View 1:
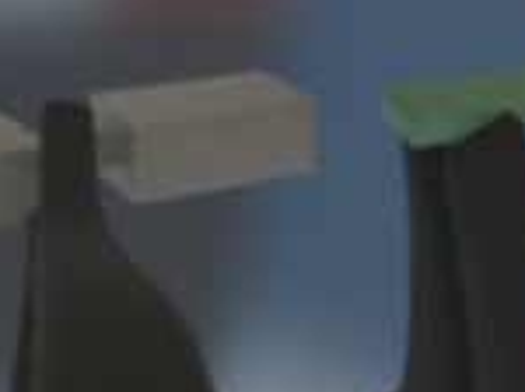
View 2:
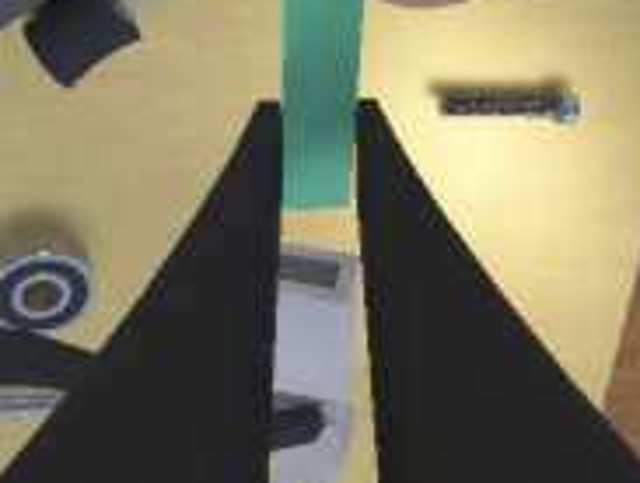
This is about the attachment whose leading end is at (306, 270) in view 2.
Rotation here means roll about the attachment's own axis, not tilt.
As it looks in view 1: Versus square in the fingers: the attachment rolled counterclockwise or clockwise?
Counterclockwise

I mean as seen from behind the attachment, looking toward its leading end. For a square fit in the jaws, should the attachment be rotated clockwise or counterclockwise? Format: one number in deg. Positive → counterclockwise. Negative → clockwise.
-17

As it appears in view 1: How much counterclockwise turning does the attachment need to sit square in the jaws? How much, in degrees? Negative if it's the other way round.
-17
